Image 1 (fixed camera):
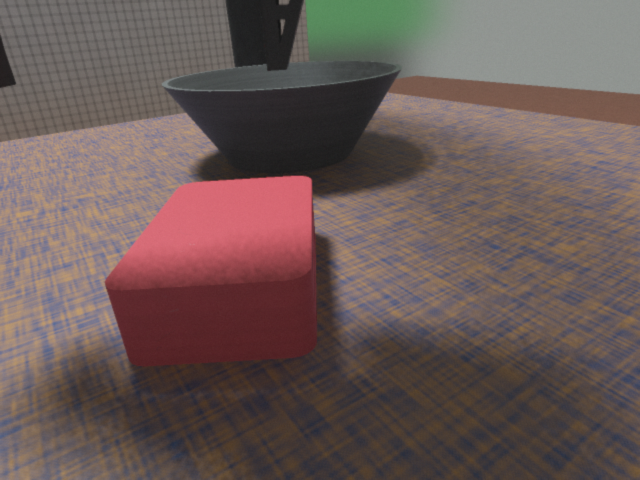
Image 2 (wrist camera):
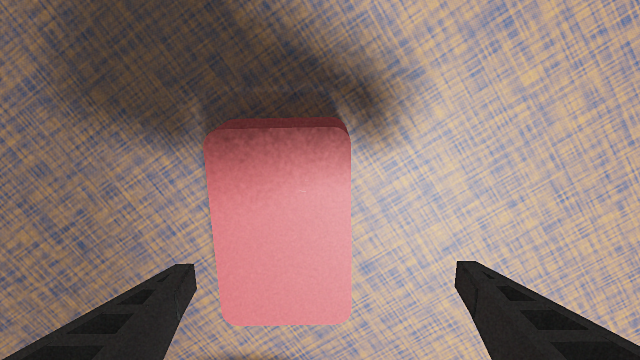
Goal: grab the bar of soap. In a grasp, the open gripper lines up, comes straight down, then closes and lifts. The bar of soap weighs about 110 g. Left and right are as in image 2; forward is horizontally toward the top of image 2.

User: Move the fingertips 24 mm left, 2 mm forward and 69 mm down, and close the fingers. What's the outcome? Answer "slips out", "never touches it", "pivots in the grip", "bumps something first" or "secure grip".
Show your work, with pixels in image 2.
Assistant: Open fingertips: (189, 192) and (355, 190)
Their height above the table: 7 mm
Way in: clear.
The fingers overlap it by 19 mm from their tips.
Width at the pads: 58 mm
Once gripped, the pads press on it head-on.
Weight: about 110 g
Center of mass: (284, 221), 12 mm horizontally from the middle of where it's gripped
The pads can hold that.
Answer: secure grip

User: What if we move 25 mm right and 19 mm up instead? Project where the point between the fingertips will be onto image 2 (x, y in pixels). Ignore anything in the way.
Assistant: (427, 316)

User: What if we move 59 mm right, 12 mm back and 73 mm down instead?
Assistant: (449, 217)

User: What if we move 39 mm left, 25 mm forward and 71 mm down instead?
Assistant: (235, 141)
